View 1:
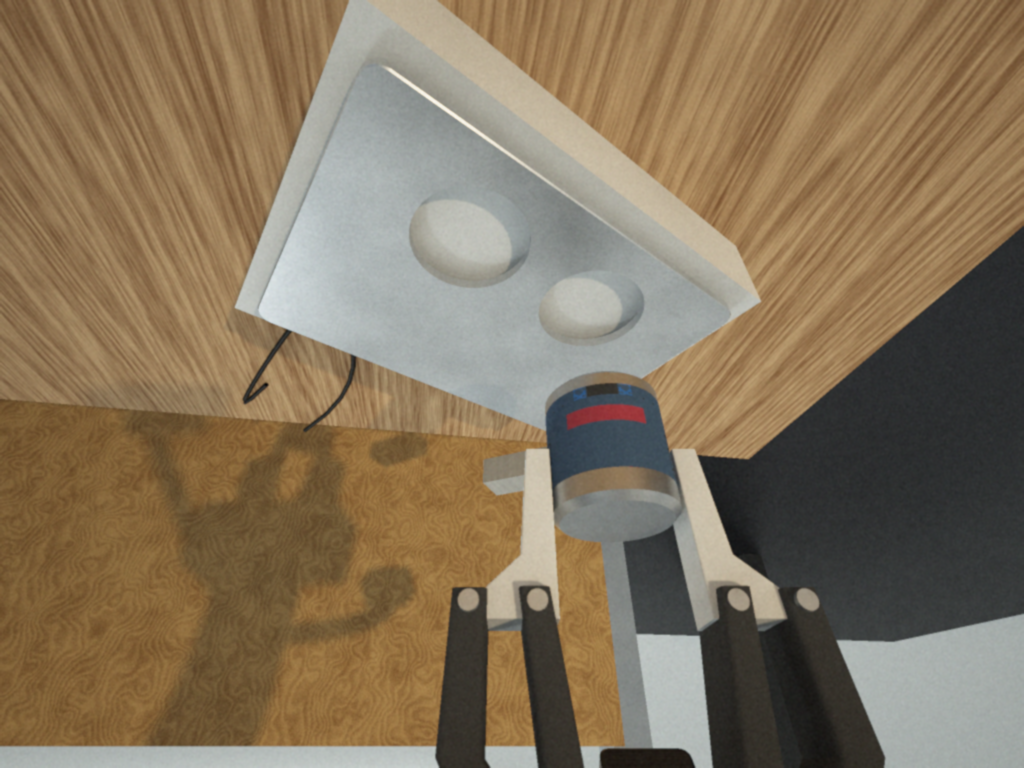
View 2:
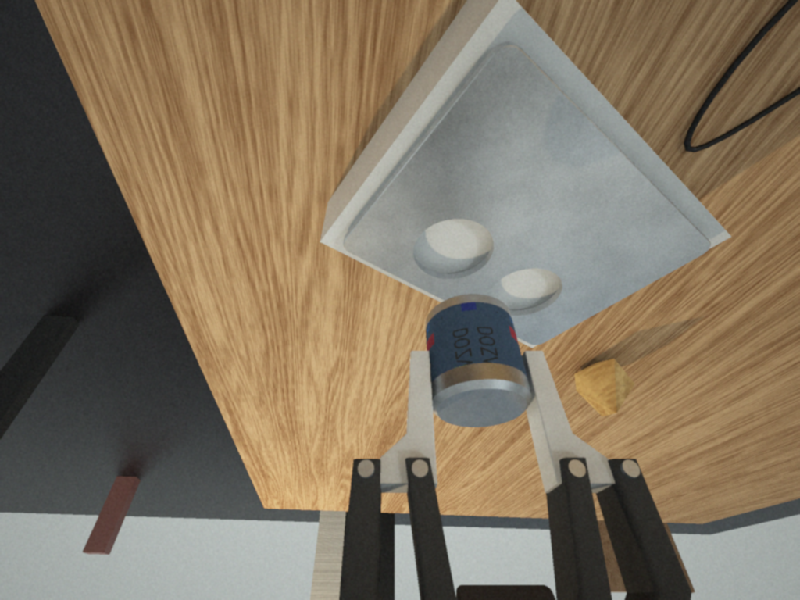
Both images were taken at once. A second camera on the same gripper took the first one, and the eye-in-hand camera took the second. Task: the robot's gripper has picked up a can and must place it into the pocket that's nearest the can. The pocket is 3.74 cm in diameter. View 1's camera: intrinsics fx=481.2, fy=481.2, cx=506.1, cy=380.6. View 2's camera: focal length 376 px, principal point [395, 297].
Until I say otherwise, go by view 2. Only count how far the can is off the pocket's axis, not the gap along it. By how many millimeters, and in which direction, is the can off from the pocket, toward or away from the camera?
1.0 mm away from the camera
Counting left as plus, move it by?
1.5 mm
